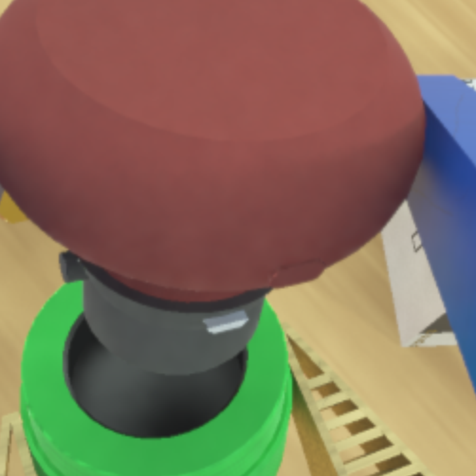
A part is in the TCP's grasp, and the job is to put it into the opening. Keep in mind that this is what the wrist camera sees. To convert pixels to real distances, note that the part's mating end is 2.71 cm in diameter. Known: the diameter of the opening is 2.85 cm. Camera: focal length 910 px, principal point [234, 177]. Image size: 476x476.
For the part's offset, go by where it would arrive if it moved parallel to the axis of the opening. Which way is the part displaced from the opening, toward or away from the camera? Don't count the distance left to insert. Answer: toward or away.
away
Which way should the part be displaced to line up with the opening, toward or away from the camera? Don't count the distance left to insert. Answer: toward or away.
toward
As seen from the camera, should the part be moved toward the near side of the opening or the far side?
near
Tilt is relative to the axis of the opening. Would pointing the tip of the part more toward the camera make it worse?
Yes
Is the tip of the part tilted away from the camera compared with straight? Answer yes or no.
no
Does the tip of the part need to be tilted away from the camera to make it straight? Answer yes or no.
yes
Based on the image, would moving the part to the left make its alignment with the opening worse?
No
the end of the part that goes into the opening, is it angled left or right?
left
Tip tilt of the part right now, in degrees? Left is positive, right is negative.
+6.8°
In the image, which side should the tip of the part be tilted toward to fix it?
Right
